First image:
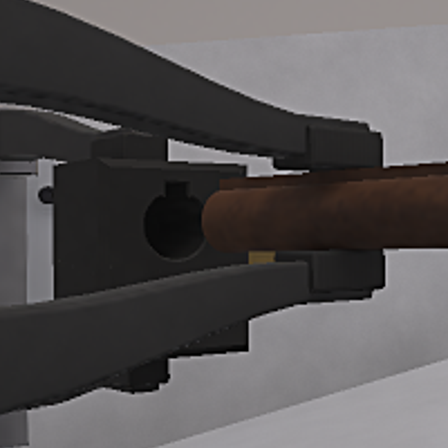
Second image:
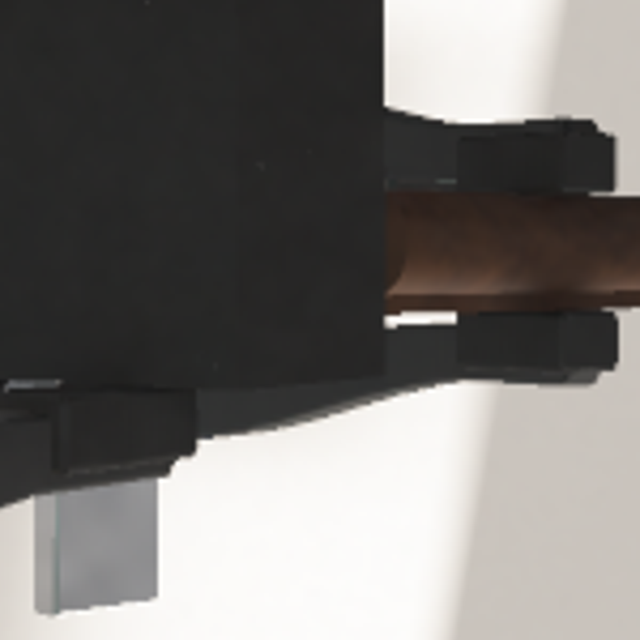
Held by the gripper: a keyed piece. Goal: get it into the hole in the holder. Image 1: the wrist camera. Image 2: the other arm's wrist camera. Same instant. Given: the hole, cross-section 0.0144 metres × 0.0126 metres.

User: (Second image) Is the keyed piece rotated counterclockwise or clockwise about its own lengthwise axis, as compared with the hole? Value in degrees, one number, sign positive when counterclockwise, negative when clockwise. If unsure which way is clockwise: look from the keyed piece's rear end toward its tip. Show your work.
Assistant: Across its tip, its midline runs from (371, 180) to (371, 306)
Matched to the hole, that would run from (371, 180) to (371, 306)
So it's rolled about 0°
Answer: 0

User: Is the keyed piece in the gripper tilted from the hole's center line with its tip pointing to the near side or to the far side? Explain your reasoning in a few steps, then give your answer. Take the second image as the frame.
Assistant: Tip at (371, 243)
30 mm back along its center line: (571, 244)
If it were straight, that would be at (524, 242)
The difference has a component of 51.1 px to the near side
At about 7.67 px/mm, that's 51.1 / 7.67 = 6.7 mm
Its rear end leans asin(6.7 / 30) = 13° that way, so its tip points to the far side
Answer: Far side
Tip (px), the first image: (226, 221)
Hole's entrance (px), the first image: (177, 226)
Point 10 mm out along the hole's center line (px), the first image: (203, 224)
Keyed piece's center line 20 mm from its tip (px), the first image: (310, 217)
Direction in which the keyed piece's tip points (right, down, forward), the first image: [-0.83, 0.03, 0.56]
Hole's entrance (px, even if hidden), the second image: (257, 239)
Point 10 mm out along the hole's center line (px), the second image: (321, 238)
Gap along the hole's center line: 18.3 mm
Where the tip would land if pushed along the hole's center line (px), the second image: (258, 244)
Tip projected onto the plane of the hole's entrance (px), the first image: (177, 223)
